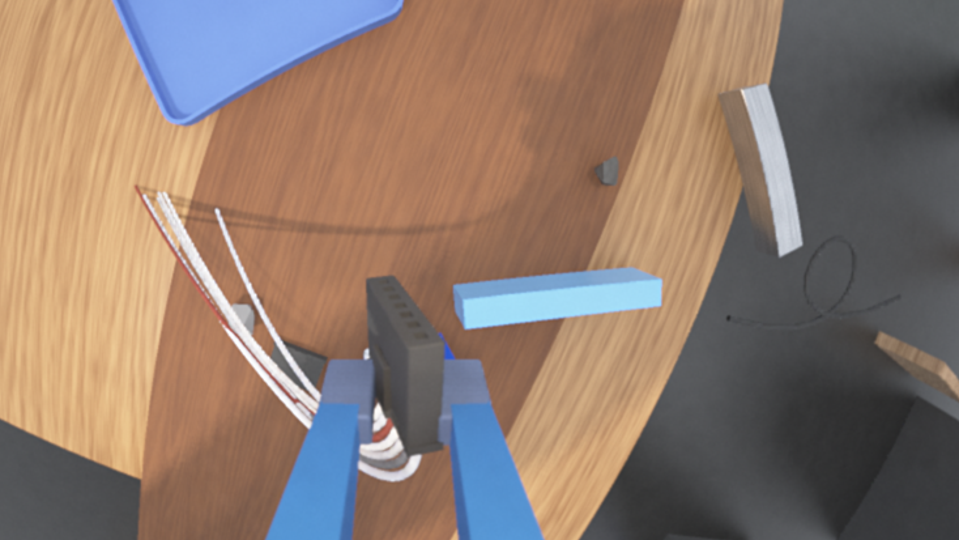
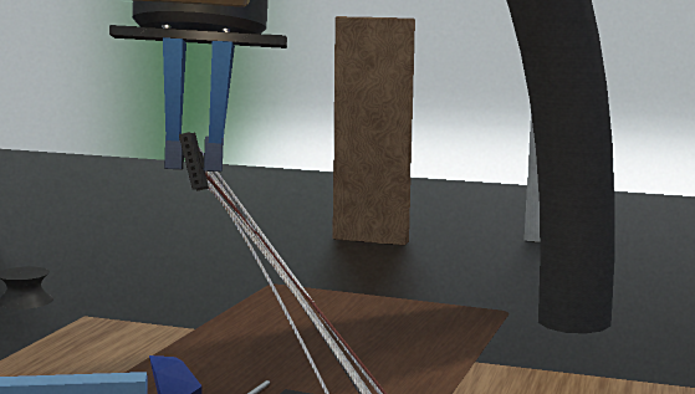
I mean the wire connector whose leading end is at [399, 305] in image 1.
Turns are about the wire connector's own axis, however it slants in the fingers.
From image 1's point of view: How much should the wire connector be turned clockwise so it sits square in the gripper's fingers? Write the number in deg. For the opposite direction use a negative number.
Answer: 17
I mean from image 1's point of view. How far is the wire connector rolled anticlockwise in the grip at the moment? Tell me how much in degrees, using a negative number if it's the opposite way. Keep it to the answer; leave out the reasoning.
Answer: 17
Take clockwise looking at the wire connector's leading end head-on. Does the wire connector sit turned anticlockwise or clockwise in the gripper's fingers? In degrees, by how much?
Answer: anticlockwise, 17 degrees
